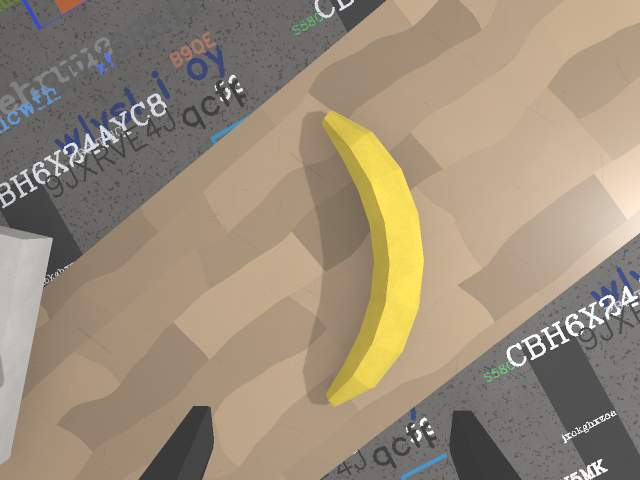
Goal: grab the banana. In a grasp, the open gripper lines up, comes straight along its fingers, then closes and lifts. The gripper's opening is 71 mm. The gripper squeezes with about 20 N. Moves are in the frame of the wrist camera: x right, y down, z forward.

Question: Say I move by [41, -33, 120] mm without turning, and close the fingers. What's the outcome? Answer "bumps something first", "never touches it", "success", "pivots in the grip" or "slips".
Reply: success
